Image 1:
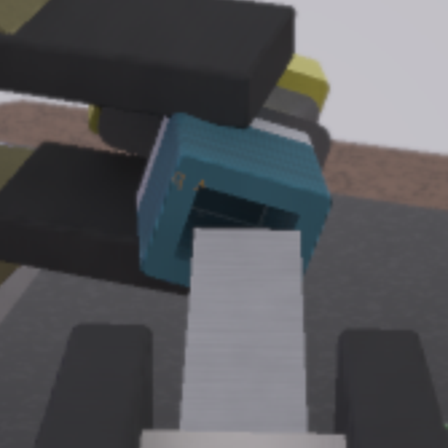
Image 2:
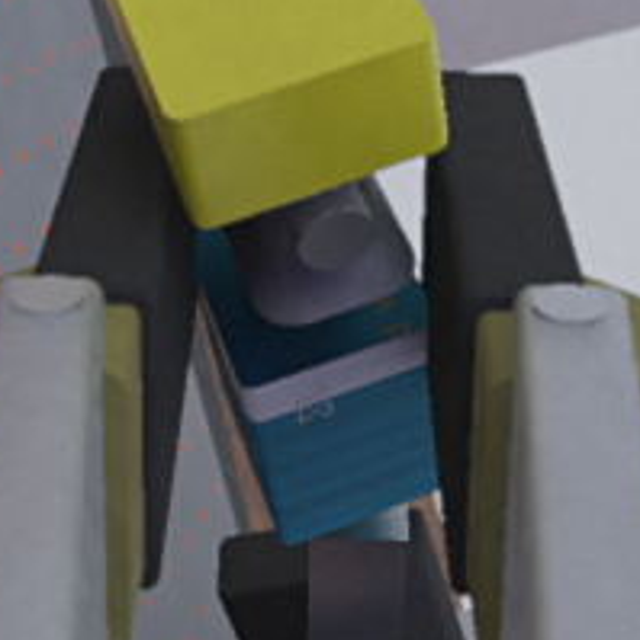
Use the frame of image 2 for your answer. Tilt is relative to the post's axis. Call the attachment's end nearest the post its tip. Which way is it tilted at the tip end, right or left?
right
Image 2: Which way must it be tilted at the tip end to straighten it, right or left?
left
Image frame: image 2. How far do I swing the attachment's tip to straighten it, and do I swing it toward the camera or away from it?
6°, toward the camera
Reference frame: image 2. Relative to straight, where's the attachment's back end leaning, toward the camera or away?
It's leaning toward the camera.
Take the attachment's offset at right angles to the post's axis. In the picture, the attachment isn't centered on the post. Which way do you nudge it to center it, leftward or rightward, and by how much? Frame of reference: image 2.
Rightward, 2 mm
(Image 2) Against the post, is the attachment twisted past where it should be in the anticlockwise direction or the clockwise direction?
anticlockwise
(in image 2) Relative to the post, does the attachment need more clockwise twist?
Yes.
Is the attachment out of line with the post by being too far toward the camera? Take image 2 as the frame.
Yes
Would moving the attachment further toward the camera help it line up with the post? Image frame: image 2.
No
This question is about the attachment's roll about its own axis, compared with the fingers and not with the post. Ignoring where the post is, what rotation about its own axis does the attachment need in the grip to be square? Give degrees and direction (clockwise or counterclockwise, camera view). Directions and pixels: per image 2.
19° clockwise
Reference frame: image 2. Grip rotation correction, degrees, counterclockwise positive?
-19°
